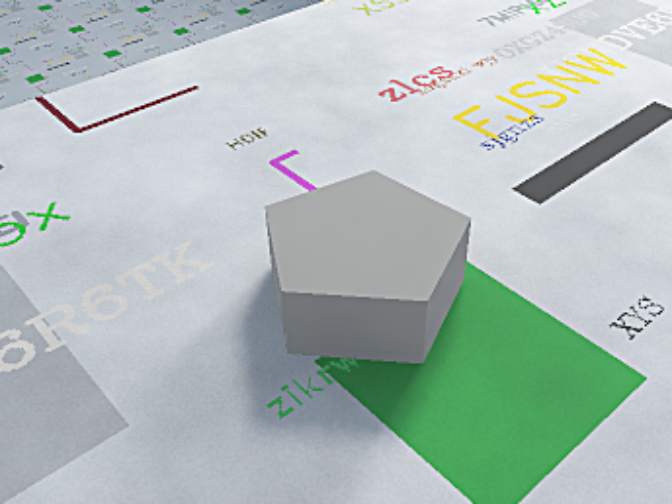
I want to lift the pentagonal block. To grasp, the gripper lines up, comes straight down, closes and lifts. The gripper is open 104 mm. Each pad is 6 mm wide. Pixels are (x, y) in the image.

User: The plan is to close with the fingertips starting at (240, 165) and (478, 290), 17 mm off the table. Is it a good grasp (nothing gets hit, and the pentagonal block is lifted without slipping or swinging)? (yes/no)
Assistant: yes
